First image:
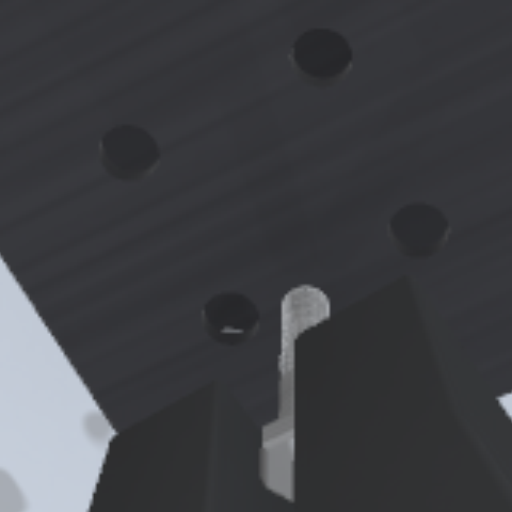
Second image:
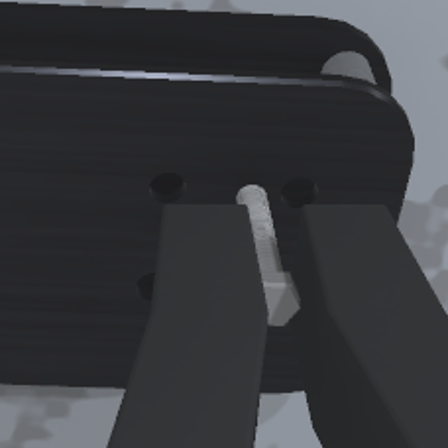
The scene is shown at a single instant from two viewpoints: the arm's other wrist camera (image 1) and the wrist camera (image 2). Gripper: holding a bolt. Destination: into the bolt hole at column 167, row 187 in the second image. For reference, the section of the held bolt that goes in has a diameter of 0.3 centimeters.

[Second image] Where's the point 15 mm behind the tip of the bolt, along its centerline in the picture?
[268, 282]
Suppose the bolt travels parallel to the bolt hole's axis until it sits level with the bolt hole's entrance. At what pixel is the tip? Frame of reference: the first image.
[307, 293]
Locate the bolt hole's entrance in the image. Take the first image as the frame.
[418, 230]
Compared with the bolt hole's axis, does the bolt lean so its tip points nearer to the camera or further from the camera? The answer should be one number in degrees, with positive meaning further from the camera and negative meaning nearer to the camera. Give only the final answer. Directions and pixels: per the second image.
4
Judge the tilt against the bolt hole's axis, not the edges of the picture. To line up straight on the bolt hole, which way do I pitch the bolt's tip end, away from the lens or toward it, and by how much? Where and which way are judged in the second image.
Toward the lens, 4°
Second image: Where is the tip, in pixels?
[251, 196]
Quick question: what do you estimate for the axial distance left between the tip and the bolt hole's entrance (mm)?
1.9 mm
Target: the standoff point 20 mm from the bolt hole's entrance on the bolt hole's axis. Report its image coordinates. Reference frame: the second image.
[186, 313]
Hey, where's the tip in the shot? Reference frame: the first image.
[305, 306]
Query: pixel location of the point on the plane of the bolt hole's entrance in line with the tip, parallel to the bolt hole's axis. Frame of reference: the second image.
[248, 186]
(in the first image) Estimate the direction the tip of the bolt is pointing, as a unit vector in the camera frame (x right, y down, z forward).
[0.00, -0.48, 0.88]
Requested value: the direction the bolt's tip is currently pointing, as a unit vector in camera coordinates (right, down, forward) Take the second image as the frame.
[0.01, -0.58, 0.82]
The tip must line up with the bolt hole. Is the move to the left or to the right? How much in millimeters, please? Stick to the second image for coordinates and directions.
Left, 8.0 mm
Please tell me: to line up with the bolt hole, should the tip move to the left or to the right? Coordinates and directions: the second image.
Left
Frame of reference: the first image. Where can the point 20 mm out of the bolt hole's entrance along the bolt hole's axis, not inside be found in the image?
[414, 384]
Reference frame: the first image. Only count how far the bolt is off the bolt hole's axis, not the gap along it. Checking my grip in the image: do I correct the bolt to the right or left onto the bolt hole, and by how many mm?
Right, 6.5 mm
